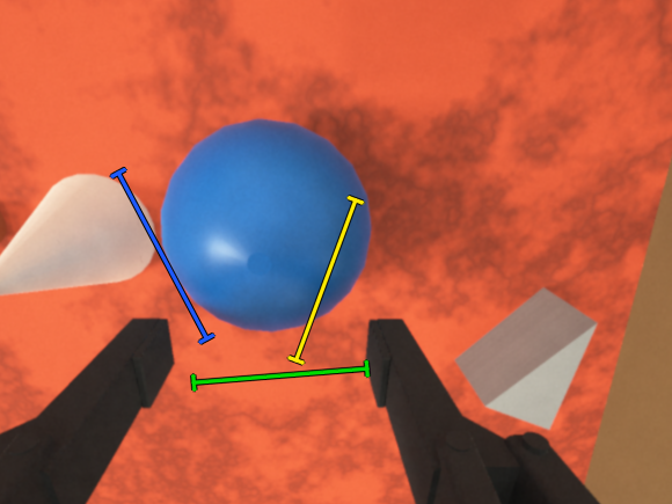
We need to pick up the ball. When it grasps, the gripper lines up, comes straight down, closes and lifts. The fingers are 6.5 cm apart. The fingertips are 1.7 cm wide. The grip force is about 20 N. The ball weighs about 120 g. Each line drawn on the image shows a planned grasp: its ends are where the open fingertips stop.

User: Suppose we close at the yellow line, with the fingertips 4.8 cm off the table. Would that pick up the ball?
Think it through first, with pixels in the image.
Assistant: Open fingertips: (296, 360) and (355, 200)
Way in: a finger hits the ball at (334, 199).
Answer: No
